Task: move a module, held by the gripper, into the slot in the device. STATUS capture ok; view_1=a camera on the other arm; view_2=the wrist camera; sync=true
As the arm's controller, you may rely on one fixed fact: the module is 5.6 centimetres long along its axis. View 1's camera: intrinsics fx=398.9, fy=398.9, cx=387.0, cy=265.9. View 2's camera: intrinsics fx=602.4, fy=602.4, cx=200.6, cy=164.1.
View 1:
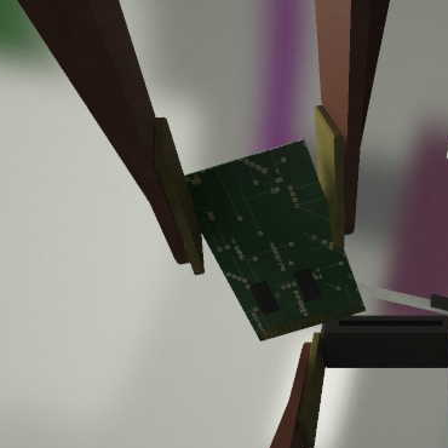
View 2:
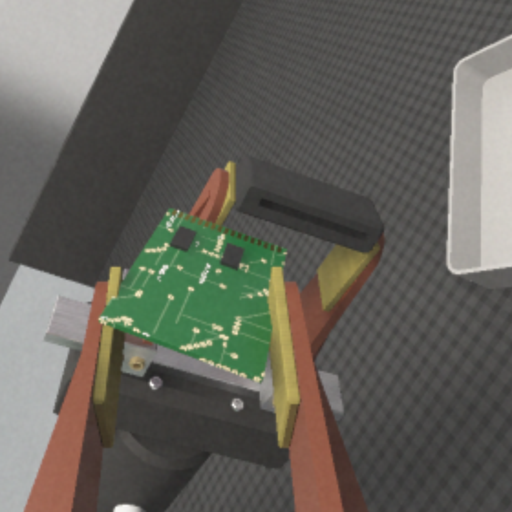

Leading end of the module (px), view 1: [313, 325]
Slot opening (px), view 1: [391, 322]
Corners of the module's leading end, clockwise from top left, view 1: [261, 339], [365, 308], [365, 311], [260, 342]
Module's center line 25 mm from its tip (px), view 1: [284, 260]
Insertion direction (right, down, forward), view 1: [0.00, 0.84, 0.54]
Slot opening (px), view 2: [315, 220]
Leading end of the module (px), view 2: [227, 230]
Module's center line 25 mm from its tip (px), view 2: [209, 273]
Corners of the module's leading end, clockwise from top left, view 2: [170, 207], [286, 248], [285, 253], [168, 212]
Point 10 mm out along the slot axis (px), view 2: [321, 240]
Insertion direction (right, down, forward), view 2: [0.00, -0.49, 0.87]
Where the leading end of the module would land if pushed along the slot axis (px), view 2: [226, 217]
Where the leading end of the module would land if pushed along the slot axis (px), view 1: [315, 340]

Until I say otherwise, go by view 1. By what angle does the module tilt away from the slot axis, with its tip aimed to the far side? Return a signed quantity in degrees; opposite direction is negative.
-5

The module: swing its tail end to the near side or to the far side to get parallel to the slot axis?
Near side

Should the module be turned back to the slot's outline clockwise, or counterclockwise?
clockwise

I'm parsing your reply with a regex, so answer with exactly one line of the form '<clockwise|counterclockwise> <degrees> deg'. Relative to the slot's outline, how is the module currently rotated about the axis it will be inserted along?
counterclockwise 7 deg

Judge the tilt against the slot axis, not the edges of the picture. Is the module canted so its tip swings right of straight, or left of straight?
Right

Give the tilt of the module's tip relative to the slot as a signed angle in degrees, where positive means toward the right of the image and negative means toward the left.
+15°

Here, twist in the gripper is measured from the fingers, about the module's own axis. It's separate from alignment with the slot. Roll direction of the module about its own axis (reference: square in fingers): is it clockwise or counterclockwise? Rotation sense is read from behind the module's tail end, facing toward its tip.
Clockwise

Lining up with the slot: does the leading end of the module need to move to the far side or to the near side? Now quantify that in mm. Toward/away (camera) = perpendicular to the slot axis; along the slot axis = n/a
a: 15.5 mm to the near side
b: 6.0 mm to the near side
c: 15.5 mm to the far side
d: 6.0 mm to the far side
d

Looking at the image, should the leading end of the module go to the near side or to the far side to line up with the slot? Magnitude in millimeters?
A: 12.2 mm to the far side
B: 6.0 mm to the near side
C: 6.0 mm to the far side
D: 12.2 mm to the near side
C

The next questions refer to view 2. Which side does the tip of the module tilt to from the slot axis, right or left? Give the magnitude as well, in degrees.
11 degrees right

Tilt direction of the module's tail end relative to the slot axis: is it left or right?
Left
